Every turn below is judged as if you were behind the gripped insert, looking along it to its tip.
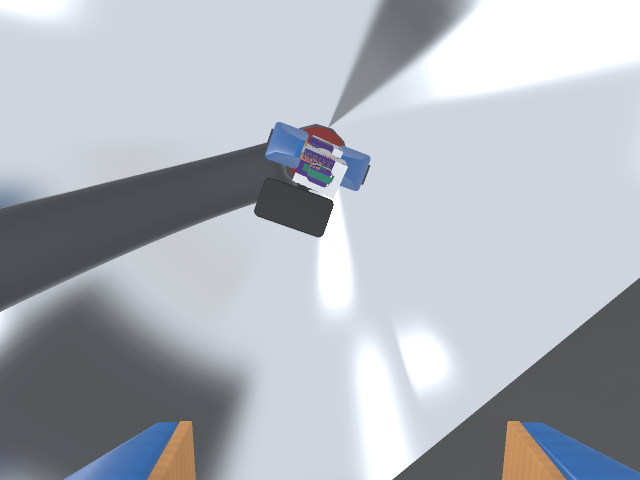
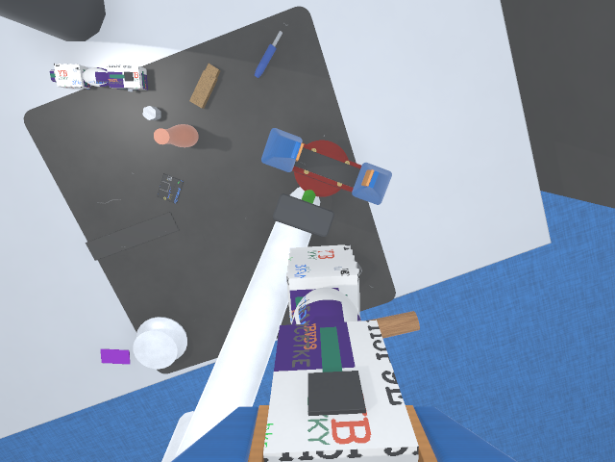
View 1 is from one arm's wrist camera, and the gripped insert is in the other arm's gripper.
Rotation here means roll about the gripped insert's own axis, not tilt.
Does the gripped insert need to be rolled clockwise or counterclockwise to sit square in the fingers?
Clockwise
